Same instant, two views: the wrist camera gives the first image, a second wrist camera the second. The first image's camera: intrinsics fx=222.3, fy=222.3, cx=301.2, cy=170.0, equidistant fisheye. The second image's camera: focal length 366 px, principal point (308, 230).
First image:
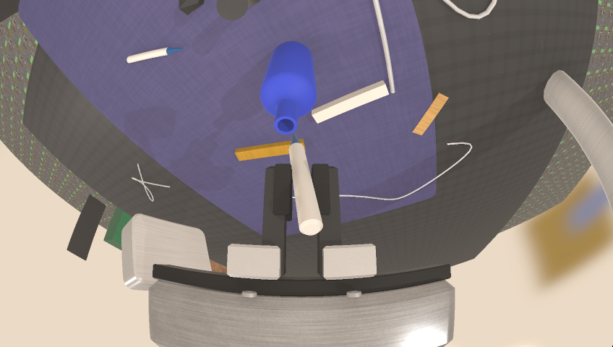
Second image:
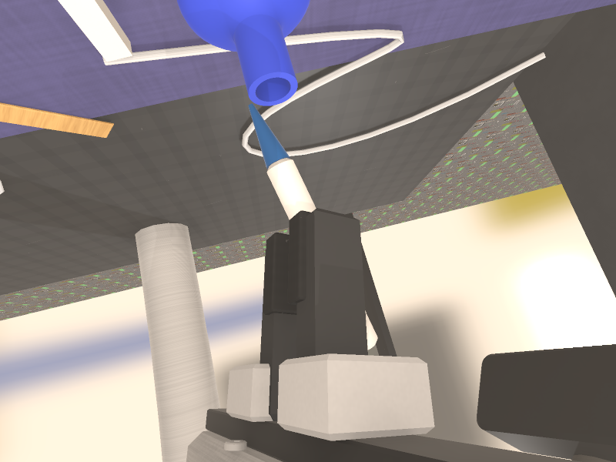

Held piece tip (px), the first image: (293, 134)
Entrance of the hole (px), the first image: (285, 125)
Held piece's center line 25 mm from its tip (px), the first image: (298, 158)
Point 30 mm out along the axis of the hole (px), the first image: (282, 169)
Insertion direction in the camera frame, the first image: [0.00, -0.77, 0.64]
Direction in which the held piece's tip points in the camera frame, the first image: [-0.11, -0.56, 0.82]
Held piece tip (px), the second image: (250, 104)
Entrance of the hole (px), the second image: (273, 90)
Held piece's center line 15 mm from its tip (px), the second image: (276, 159)
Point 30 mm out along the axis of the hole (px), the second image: (304, 201)
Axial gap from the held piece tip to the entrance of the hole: 2 mm
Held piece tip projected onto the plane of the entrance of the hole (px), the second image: (249, 99)
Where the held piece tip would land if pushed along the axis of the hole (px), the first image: (293, 132)
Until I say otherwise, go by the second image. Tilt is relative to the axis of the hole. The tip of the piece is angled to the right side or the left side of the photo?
It is angled to the left side.
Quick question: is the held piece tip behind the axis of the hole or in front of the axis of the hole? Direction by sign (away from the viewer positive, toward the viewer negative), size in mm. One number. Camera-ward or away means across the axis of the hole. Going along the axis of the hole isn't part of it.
+1
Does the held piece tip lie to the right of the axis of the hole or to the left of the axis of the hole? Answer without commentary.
Left
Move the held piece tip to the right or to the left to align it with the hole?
Right
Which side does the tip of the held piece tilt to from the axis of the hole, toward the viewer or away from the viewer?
Toward
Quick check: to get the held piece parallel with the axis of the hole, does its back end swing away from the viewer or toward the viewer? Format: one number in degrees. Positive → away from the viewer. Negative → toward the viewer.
-13.9
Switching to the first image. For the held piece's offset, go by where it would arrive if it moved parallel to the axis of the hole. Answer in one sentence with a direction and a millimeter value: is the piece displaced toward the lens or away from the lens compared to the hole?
It is displaced 5 mm away from the lens.
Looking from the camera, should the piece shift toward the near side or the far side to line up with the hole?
Near side
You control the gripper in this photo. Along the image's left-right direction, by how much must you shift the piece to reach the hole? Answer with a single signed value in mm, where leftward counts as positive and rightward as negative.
+5 mm
